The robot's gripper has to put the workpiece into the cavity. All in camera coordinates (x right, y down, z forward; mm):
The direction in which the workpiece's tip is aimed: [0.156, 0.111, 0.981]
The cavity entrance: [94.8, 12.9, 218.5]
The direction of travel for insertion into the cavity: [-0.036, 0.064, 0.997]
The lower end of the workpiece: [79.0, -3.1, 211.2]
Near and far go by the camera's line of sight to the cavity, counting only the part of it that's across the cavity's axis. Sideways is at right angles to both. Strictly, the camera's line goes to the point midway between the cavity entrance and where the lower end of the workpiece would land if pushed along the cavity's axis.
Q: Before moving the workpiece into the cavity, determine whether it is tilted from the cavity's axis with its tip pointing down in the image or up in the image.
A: down
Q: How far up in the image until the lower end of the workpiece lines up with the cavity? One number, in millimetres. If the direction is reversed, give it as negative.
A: -16.9
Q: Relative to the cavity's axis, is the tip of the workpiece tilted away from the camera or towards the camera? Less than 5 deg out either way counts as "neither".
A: away
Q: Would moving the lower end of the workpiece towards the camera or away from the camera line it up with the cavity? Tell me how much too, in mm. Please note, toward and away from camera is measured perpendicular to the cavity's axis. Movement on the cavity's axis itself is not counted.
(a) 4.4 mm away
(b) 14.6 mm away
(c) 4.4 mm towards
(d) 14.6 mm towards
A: b
